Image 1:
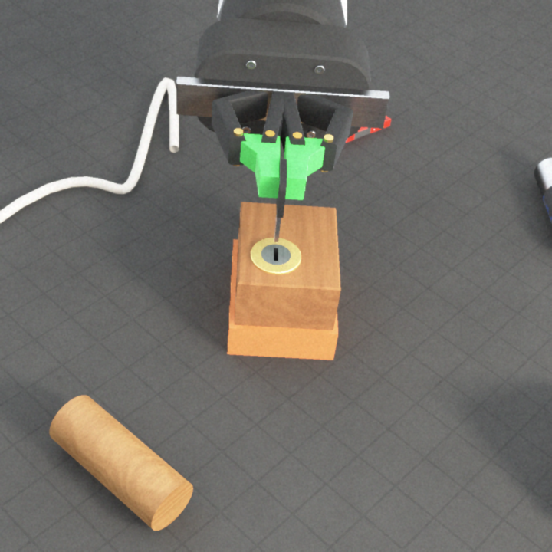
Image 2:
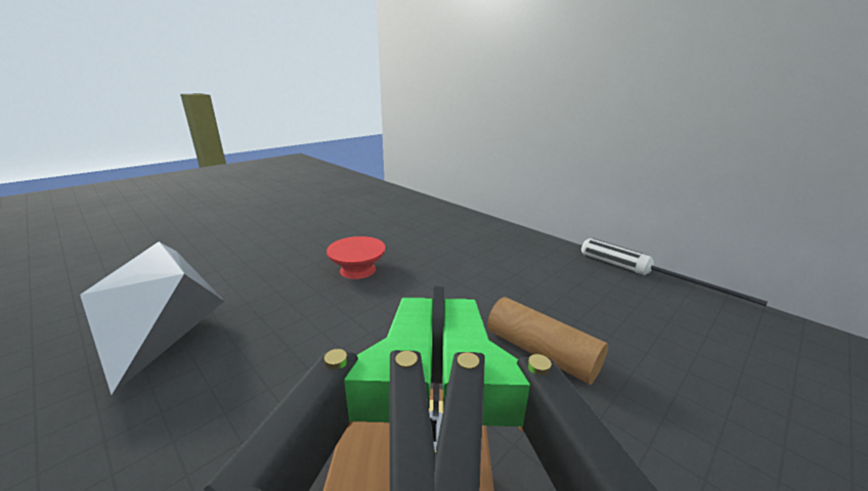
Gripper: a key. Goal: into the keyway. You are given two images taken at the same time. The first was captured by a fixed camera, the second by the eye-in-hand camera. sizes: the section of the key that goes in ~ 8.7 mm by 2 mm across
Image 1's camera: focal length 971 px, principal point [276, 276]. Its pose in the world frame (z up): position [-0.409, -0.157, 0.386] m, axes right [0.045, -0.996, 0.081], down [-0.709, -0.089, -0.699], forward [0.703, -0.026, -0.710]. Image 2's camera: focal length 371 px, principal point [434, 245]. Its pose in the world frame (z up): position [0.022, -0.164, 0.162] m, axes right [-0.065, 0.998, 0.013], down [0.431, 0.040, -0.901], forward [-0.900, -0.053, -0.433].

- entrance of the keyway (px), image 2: [433, 429]
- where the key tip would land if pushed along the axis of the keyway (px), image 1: [274, 252]
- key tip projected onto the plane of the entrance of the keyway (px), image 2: [435, 433]

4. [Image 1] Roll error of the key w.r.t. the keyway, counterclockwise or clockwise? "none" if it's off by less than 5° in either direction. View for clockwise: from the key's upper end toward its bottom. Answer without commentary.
none
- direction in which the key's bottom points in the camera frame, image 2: [-0.02, 0.90, 0.43]
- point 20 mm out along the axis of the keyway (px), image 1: [279, 224]
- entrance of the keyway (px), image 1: [276, 254]
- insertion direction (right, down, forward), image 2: [-0.01, 0.90, 0.43]
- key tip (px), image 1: [275, 240]
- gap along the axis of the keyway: 8 mm
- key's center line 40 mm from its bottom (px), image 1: [282, 178]
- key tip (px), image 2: [435, 416]

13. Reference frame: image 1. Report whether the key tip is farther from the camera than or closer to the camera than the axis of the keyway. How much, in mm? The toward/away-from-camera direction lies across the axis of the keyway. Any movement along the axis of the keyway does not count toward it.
farther, 1 mm

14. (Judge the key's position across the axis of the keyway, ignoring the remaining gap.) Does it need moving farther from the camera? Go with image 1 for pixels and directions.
No.
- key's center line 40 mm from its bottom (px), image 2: [438, 314]
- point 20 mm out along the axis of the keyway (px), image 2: [434, 385]
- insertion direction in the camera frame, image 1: [-0.08, 0.70, 0.71]
